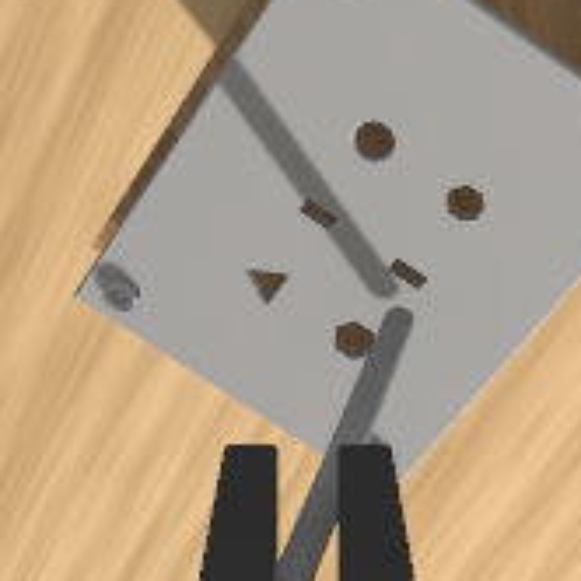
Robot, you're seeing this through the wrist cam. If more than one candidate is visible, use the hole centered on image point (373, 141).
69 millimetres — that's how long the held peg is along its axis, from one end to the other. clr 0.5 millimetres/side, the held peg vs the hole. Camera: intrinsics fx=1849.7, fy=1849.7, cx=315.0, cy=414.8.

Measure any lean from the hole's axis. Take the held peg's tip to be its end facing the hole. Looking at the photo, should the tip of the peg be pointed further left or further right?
It should be pointed further left.

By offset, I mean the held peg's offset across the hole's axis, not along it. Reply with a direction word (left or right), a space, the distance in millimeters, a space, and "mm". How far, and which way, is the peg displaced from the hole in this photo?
right 11.5 mm

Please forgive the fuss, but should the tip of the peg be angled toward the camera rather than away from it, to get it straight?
Yes

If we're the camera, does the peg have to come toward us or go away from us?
toward us
